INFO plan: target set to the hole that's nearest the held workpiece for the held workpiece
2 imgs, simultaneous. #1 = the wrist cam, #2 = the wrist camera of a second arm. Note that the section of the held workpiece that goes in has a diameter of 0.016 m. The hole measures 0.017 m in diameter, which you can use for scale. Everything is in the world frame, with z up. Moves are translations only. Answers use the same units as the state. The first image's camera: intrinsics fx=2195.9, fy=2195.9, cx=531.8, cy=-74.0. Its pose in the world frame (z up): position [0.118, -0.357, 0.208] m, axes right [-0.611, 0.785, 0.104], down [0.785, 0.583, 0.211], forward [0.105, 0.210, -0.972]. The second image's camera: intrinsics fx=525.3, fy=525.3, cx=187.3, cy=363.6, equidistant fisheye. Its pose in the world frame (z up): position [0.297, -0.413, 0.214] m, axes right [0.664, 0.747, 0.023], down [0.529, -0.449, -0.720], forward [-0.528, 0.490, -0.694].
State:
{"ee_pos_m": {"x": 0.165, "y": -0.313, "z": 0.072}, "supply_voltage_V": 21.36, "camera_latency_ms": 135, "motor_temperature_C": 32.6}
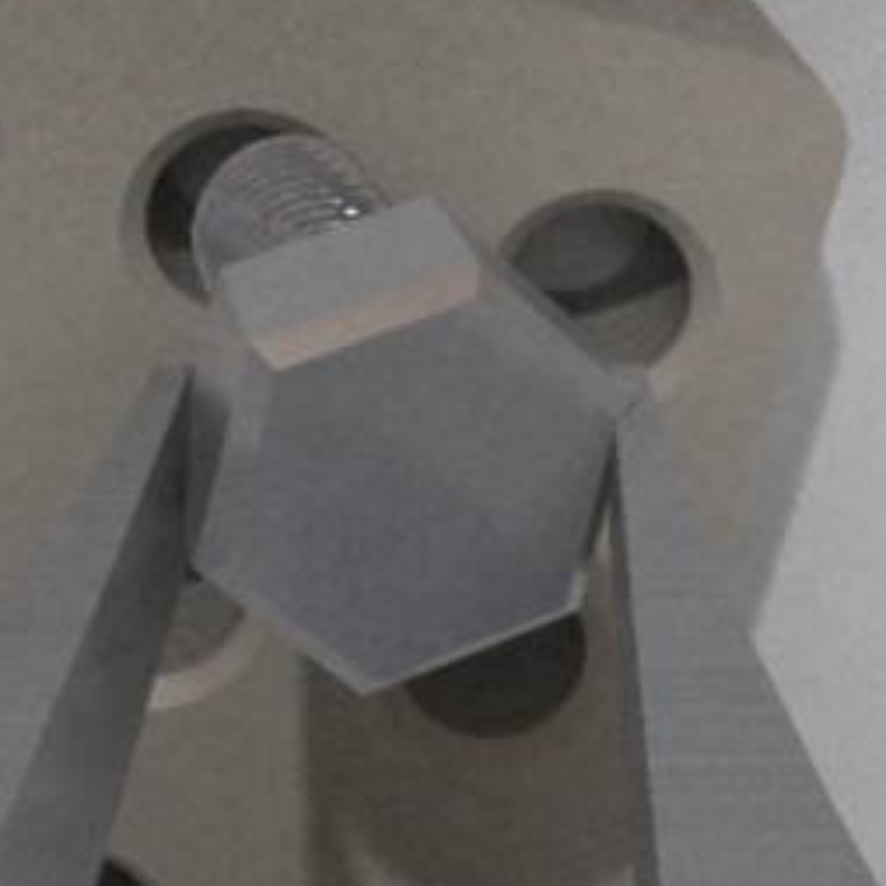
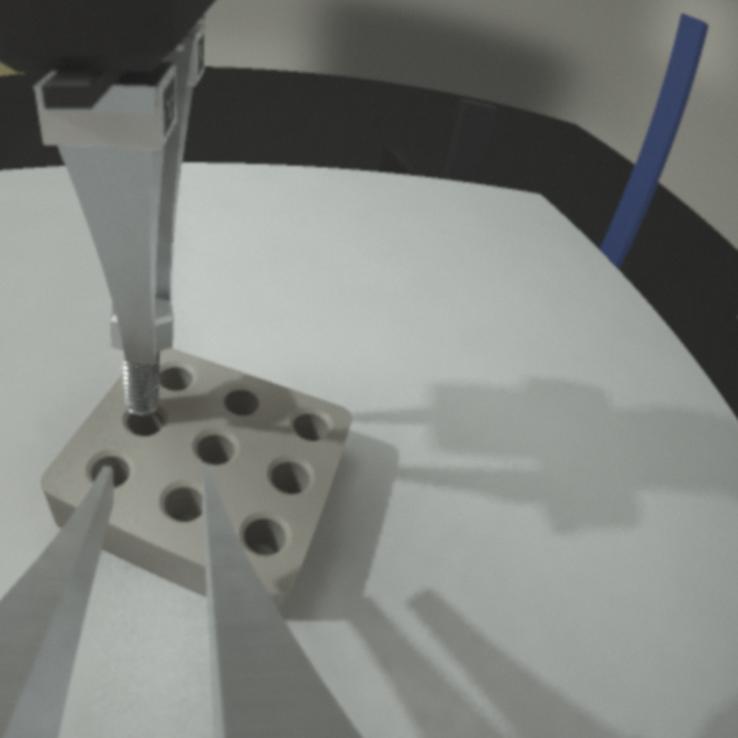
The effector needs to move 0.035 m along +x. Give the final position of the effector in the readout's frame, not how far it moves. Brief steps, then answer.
Now at {"x": 0.165, "y": -0.313, "z": 0.072}
Move by {"x": 0.035, "y": 0.000, "z": 0.000}
x: 0.165 + 0.035 = 0.200
y: -0.313 + 0.000 = -0.313
z: 0.072 + 0.000 = 0.072
=> {"x": 0.200, "y": -0.313, "z": 0.072}
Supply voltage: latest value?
21.36 V
